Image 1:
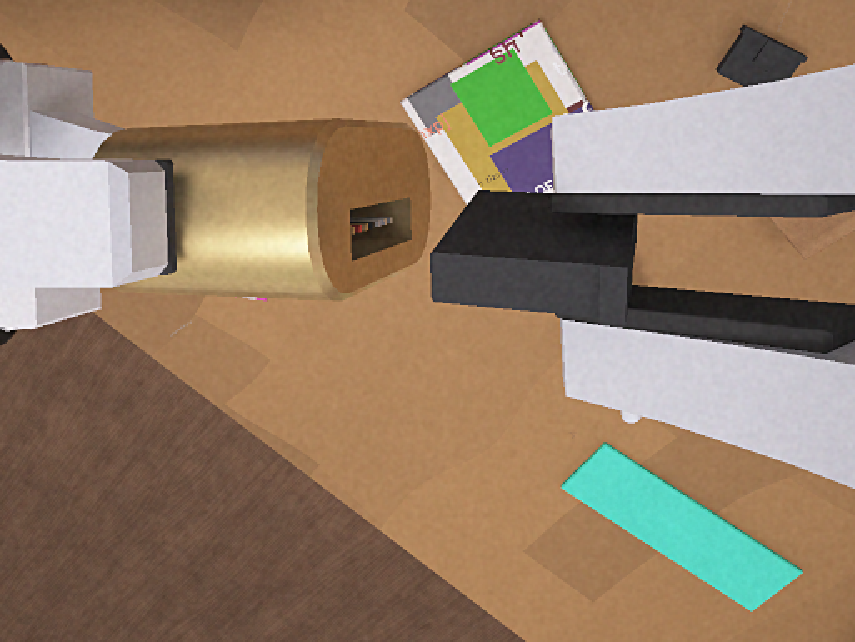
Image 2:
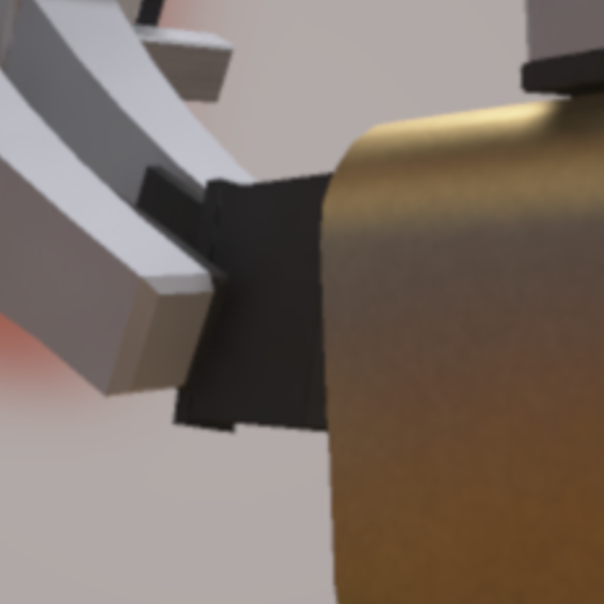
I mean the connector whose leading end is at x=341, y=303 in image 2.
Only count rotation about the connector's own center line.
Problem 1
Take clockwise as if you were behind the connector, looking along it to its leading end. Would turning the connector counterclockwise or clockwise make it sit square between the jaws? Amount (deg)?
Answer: 13° clockwise
